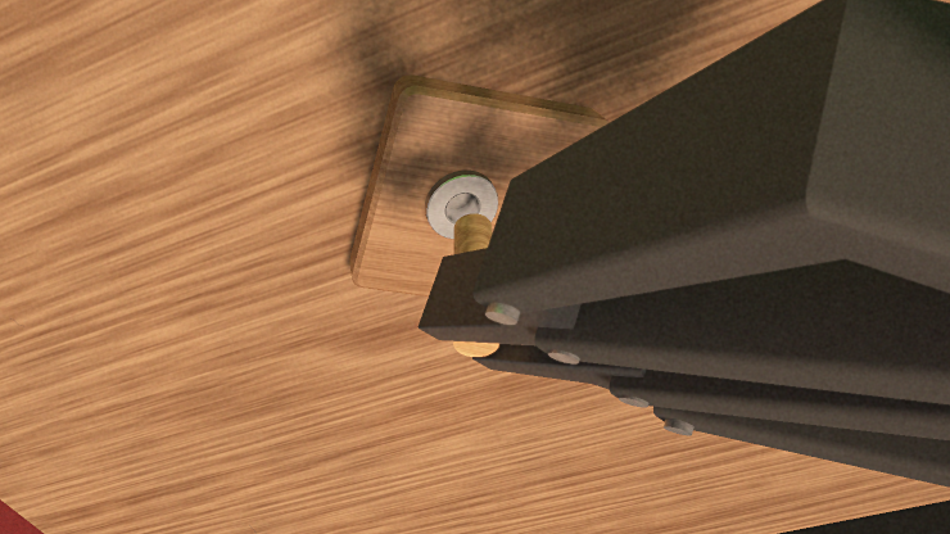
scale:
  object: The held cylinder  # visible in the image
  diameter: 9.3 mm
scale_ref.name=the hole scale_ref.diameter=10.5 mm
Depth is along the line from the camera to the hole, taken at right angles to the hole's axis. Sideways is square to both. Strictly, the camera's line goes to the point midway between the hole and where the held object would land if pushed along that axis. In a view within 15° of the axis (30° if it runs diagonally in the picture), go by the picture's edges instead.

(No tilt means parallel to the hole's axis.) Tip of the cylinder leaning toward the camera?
Yes

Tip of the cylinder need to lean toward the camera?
No

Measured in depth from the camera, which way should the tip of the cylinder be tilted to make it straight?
Away from the camera

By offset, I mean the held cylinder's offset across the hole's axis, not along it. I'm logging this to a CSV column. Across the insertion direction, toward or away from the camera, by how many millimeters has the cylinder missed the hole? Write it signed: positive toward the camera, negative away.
17.3

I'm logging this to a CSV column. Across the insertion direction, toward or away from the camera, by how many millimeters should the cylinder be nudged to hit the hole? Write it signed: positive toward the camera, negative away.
-17.3

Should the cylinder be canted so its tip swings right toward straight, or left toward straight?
Left

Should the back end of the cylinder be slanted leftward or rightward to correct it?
It should be slanted rightward.
